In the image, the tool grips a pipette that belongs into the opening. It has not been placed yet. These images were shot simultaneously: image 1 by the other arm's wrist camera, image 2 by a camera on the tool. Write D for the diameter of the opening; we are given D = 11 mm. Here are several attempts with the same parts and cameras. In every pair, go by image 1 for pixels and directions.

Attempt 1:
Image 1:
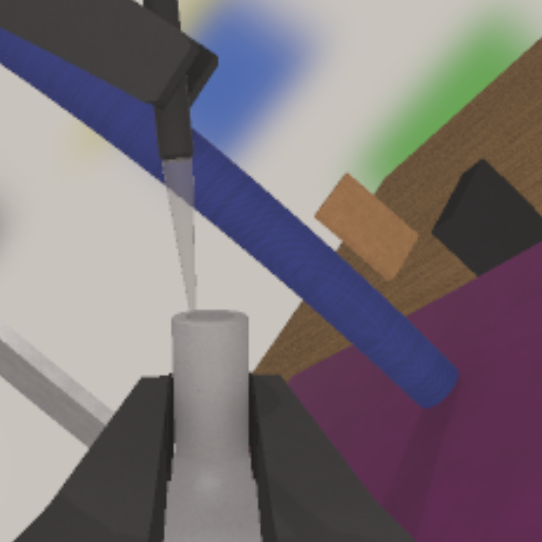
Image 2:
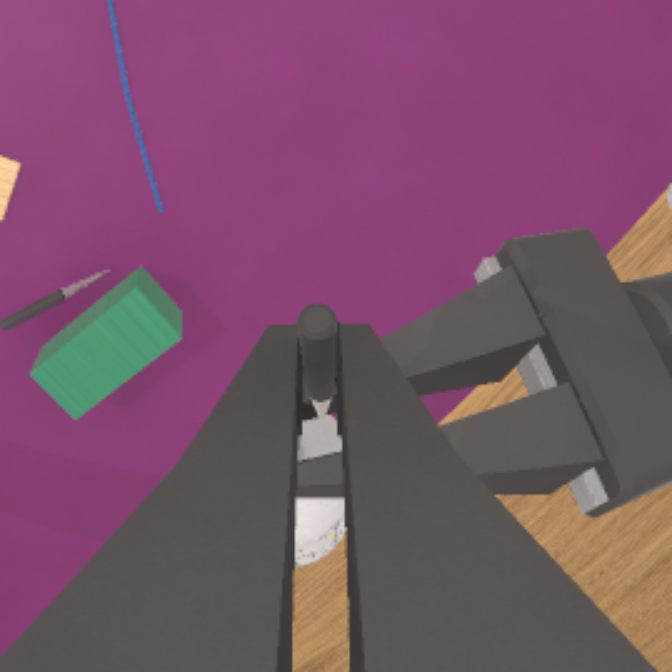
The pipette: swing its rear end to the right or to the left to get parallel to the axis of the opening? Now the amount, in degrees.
4.8° right
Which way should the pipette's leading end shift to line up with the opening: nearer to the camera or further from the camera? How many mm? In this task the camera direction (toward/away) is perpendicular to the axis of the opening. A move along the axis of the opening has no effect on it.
14.2 mm further
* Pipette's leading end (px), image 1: [193, 315]
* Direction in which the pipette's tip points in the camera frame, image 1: [0.10, 0.98, 0.17]

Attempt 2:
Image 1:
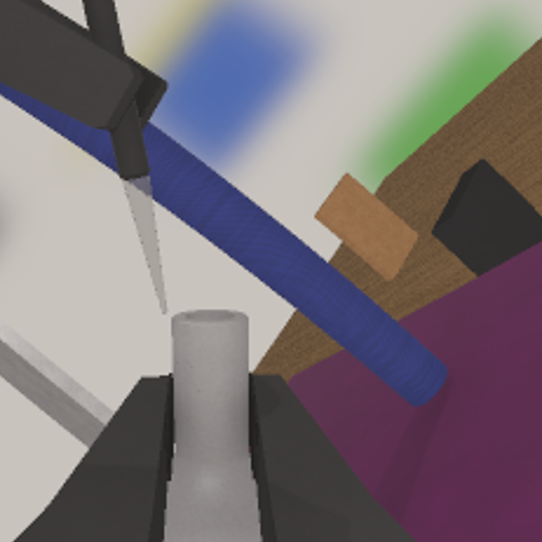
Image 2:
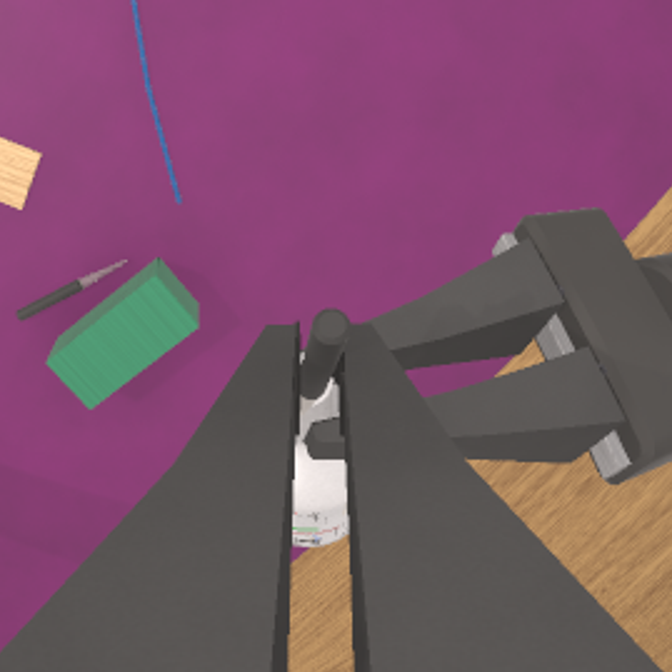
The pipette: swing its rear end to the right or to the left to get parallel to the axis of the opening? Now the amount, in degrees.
10.5° right
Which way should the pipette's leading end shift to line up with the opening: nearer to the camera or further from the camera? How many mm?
3.7 mm nearer
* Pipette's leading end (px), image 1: [165, 312]
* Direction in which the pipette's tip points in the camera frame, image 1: [0.20, 0.95, 0.24]
